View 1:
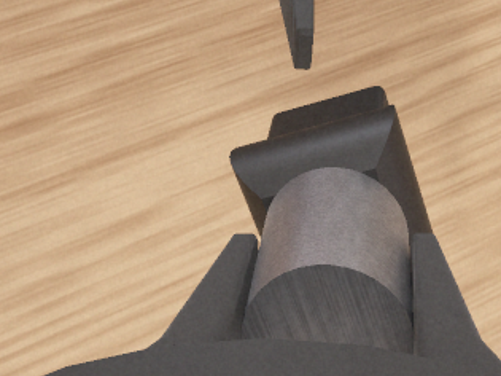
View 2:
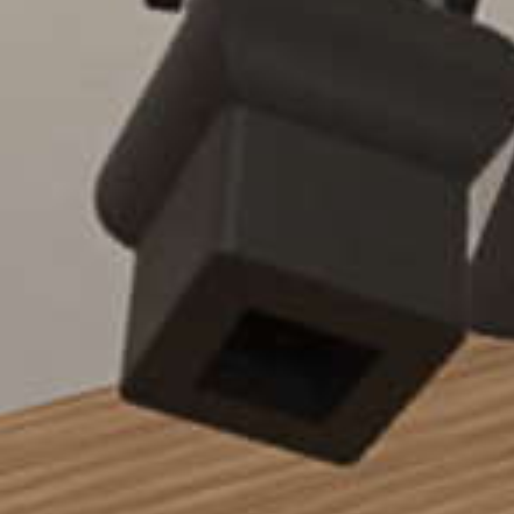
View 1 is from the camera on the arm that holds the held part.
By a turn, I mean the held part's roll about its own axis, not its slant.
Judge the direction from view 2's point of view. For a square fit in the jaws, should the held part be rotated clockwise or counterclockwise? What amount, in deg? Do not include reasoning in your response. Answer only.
Counterclockwise, 16°
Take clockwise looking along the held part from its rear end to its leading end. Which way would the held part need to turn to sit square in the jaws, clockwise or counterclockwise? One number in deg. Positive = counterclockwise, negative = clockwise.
-16
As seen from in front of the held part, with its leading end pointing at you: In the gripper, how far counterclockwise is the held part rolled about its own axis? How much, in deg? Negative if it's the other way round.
-16
